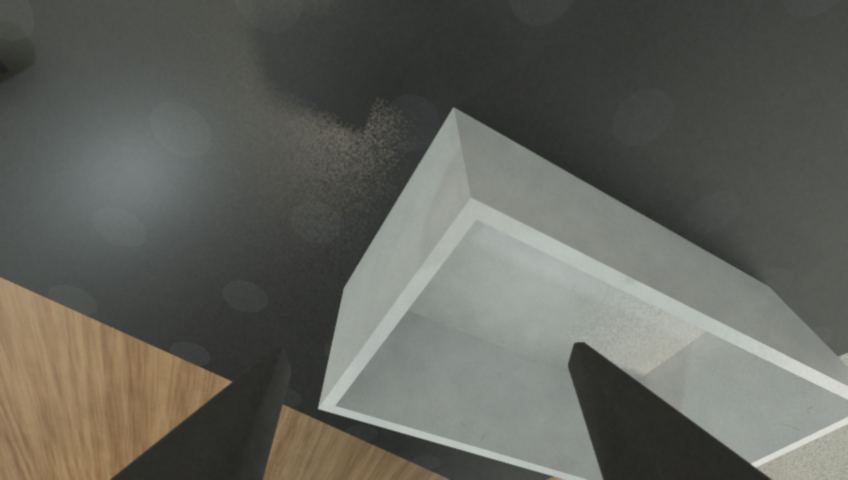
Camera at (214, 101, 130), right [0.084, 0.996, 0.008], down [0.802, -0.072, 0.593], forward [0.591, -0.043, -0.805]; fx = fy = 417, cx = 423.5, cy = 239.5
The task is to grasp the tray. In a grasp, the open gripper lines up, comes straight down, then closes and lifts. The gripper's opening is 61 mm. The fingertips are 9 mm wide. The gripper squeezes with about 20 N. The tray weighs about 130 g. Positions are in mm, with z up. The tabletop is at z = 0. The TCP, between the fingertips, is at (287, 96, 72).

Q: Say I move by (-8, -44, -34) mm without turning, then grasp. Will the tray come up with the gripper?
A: No.
